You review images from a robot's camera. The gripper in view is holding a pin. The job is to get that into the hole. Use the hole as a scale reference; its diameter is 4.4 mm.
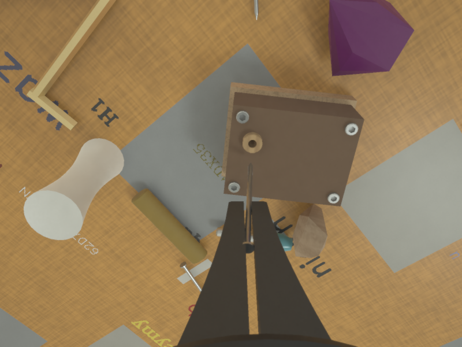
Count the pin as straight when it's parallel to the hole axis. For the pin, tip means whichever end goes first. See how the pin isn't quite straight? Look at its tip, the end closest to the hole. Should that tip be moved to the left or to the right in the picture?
Left
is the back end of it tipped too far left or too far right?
left
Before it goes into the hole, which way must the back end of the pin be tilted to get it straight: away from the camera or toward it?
The back end must be tilted 8° toward the camera.
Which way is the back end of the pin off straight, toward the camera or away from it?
Away from the camera, by 8°.
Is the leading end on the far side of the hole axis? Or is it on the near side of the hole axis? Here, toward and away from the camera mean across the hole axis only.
far side
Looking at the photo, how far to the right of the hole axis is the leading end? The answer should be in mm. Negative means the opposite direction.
-1.1
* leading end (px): [250, 162]
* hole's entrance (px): [252, 144]
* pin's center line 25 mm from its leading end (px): [249, 191]
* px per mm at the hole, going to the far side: 1.8
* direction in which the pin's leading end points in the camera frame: [0.07, -0.57, 0.82]
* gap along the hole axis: 1.5 mm
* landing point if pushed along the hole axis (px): [250, 161]
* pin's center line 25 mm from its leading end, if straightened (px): [251, 185]
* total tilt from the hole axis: 8°
